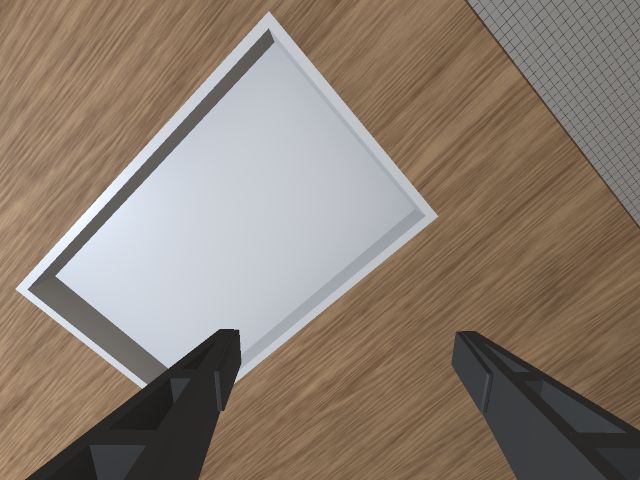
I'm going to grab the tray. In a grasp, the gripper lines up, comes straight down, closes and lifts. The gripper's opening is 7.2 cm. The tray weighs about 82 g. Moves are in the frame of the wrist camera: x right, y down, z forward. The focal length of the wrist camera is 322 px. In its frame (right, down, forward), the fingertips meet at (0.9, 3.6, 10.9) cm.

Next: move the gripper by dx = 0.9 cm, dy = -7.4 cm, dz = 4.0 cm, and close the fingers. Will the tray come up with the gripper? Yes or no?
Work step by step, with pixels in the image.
Open fingertips: (282, 158) and (437, 159)
Their height above the table: 0.7 cm
Way in: clear.
The fingers overlap it by 1.3 cm from their tips.
Width at the pads: 1.8 cm
Once gripped, the pads press on it head-on.
Weight: about 82 g
Center of mass: (228, 244), 8.5 cm horizontally from the middle of where it's gripped
The pads can hold that.
Answer: Yes

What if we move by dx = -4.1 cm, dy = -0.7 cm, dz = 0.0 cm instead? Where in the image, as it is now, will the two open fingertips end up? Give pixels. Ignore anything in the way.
(119, 325) and (332, 326)

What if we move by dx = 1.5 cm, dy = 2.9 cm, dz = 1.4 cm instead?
(288, 408) and (475, 409)

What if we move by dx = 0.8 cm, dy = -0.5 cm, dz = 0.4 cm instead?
(266, 329) and (471, 330)

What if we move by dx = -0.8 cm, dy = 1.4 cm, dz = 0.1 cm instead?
(217, 384) and (426, 386)

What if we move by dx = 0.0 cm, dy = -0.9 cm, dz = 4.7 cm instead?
(264, 296) and (412, 297)

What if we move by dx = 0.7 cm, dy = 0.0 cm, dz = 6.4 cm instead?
(282, 306) and (416, 308)

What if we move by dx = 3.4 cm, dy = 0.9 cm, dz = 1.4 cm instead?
(339, 356) and (527, 358)
